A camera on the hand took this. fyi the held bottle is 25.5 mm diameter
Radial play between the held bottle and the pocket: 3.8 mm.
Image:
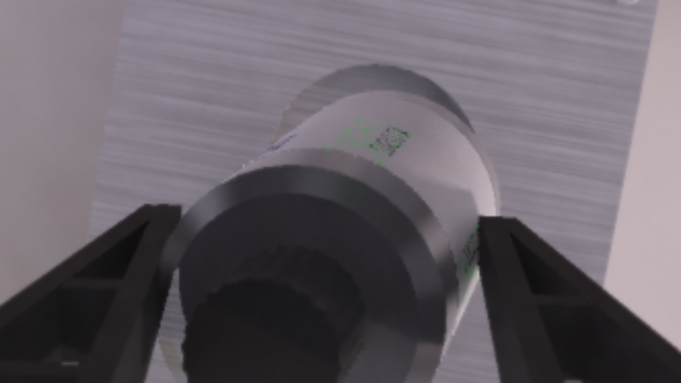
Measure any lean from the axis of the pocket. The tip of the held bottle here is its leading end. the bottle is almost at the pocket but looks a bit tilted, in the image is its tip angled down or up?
its tip is angled up.
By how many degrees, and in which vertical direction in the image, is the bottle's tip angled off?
7° up
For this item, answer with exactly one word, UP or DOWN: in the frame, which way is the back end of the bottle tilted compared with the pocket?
DOWN
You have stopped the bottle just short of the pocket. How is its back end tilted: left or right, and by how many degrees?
Left, 11°
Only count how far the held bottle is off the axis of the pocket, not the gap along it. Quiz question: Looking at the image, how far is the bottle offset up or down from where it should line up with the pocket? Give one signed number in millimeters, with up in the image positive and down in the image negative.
+1.1 mm
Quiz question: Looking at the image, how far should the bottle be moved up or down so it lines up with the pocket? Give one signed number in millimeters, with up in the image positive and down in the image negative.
-1.1 mm
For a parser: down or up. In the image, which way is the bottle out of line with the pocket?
up
